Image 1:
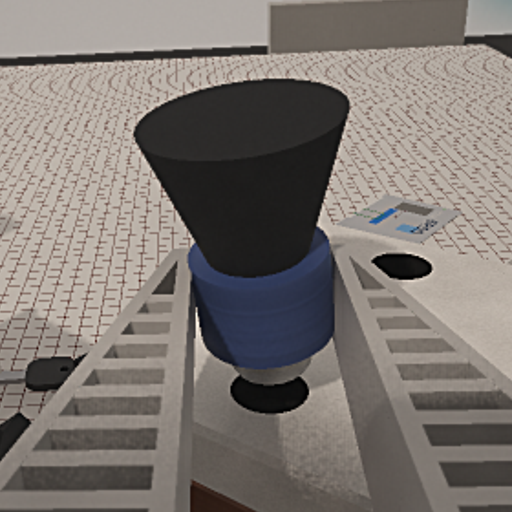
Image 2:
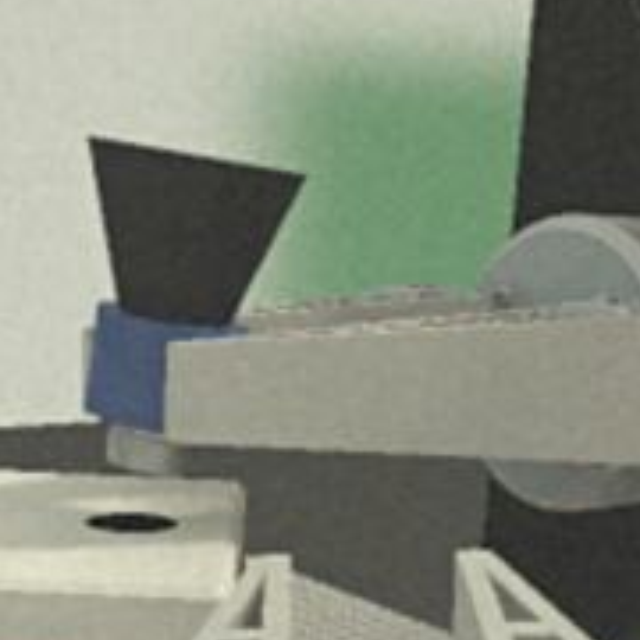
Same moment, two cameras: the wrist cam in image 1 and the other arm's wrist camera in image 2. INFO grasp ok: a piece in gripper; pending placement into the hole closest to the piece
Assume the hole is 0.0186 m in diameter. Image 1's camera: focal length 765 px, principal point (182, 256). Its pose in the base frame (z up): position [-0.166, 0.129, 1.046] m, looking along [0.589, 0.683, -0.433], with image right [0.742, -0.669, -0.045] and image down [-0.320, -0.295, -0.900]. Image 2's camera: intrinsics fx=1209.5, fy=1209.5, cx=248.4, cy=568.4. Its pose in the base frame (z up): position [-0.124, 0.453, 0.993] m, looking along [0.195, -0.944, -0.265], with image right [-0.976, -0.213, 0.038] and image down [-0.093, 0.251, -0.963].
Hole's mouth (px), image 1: (269, 389)
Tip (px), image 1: (272, 359)
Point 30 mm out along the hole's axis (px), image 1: (269, 277)
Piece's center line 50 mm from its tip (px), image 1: (245, 156)
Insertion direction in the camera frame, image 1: [0.05, 0.90, 0.43]
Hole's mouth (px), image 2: (131, 522)
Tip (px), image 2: (151, 463)
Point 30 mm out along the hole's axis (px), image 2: (133, 369)
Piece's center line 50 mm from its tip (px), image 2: (191, 202)
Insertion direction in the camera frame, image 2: [-0.04, 0.96, 0.27]
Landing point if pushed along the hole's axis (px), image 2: (151, 520)
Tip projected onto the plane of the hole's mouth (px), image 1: (271, 401)
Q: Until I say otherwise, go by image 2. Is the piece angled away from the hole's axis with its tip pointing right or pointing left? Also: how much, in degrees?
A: Left, 7°
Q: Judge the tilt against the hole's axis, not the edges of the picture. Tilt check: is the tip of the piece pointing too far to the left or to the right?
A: left
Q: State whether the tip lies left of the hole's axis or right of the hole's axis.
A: Right
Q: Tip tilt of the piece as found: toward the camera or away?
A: As found, the tip is tilted 4° away from the camera.
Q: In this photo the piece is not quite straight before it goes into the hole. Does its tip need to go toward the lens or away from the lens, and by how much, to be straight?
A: Toward the lens, 4°
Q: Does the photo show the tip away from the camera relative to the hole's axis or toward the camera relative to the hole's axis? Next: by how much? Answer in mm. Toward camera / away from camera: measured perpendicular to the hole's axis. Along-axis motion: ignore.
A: Away, 2.4 mm
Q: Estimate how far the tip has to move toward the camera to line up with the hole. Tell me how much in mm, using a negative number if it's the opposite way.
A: 2.4
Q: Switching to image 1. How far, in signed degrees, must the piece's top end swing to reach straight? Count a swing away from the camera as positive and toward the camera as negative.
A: +5°
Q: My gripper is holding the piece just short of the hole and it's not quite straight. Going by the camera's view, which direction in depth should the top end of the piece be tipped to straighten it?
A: Away from the camera
